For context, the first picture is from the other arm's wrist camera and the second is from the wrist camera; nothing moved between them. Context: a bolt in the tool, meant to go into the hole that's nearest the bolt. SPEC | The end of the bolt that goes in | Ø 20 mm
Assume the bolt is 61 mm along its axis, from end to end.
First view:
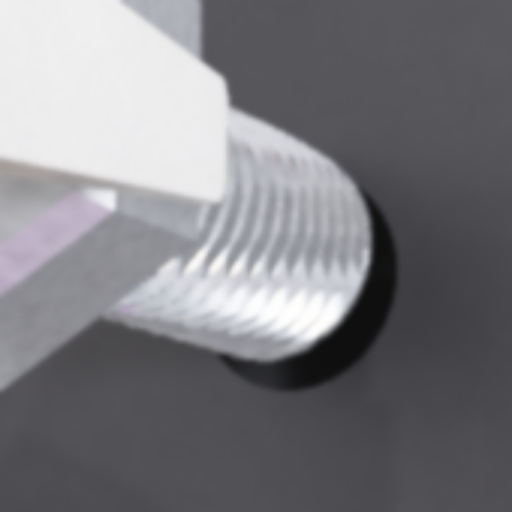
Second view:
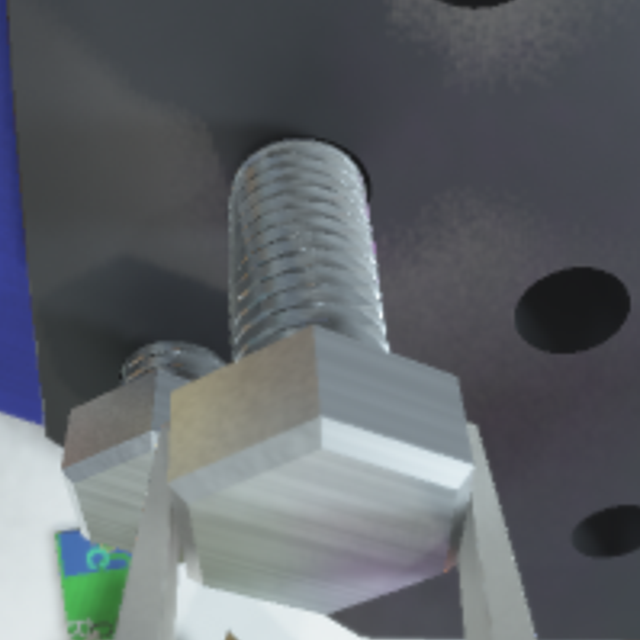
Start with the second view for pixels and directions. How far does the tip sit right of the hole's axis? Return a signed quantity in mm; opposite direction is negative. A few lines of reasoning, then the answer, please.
Tip at (297, 191), hole at (303, 192)
Gap along the axis ≈ 2.6 mm
Pushed straight in, it lands at (297, 180)
Its miss has a component of 6.2 px left
Scale that way ≈ 6.76 px/mm
Offset = 6.2 / 6.76 = 0.9 mm
Answer: -0.9

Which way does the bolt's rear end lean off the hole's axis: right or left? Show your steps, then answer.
Tip at (297, 191)
50 mm back along its center line: (317, 461)
If it were straight, that would be at (301, 461)
The difference has a component of 16.0 px right
At about 8.89 px/mm, that's 16.0 / 8.89 = 1.8 mm
Its rear end leans asin(1.8 / 50) = 2° that way, so its tip points left
Answer: Right

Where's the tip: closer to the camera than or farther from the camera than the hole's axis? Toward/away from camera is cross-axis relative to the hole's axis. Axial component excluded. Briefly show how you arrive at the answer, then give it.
The second view: tip at (297, 191), hole at (303, 192)
The first view: tip at (275, 251), hole at (297, 279)
Let g be the gap along the axis, d the offset away from the second view's camera, and s the offset to the right in the second view
s ≈ -0.9 mm
In the second view it looks -0.2 mm out along the axis: 0.6 g + 0.8 d = -0.2
In the first view it looks 2.7 mm out along the axis: 0.48 g - 0.34 d - 0.81 s = 2.7
Solving: g = 2.6 mm, d = -2.2 mm
Answer: Closer

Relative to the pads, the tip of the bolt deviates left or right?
Left

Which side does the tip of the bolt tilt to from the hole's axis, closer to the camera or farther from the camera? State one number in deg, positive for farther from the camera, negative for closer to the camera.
0
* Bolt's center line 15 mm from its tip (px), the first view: (200, 222)
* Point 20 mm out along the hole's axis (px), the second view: (305, 281)
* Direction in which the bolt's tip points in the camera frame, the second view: [-0.04, -0.75, 0.66]
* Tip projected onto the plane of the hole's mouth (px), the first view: (288, 256)

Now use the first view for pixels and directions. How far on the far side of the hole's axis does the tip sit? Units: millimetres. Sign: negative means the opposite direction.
1.7

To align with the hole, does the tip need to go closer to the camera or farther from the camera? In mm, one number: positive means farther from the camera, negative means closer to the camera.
-1.7
